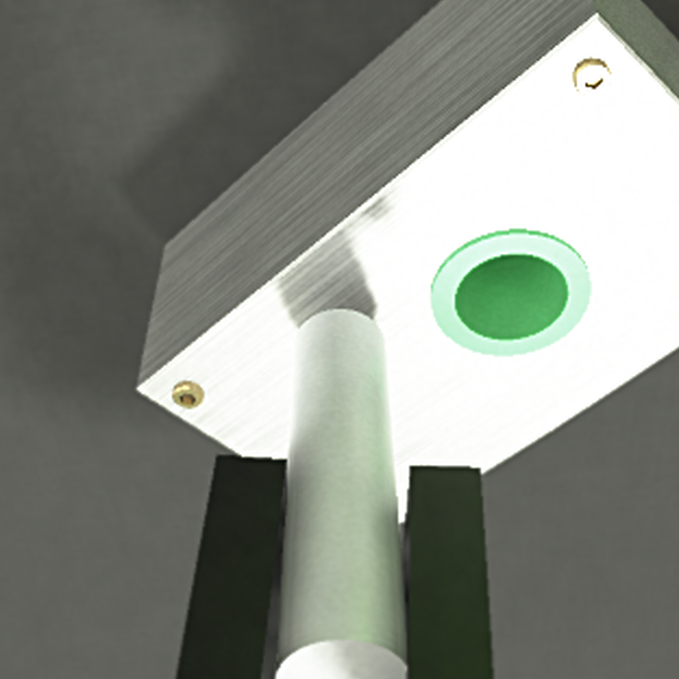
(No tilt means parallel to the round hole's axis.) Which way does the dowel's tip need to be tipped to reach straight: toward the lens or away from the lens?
Toward the lens, by 10°.
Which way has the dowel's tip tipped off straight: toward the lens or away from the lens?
Away from the lens, by 10°.
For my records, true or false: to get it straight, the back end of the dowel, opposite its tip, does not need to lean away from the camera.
False
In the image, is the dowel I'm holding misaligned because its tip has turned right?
No
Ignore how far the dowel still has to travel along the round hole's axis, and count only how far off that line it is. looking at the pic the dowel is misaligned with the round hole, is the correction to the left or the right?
to the right
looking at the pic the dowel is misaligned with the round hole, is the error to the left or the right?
to the left
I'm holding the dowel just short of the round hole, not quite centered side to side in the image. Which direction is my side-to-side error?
Leftward.
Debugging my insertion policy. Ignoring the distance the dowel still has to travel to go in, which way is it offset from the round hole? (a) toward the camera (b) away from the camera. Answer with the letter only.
b
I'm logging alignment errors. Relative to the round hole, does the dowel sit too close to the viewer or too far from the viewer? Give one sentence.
It sits too far from the viewer.
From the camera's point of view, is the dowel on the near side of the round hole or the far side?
The far side.
